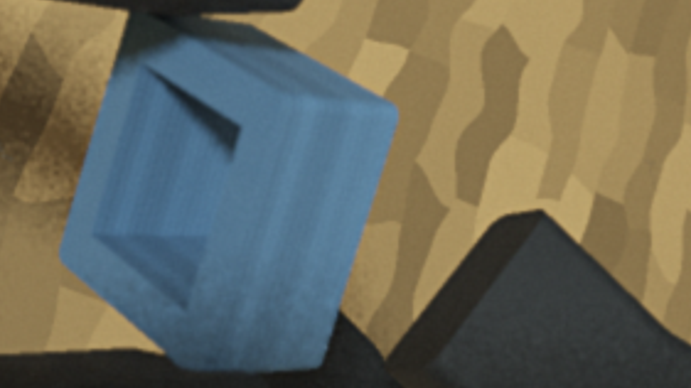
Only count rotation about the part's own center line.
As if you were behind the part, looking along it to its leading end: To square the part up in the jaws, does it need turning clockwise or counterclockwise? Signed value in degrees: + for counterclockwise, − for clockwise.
19
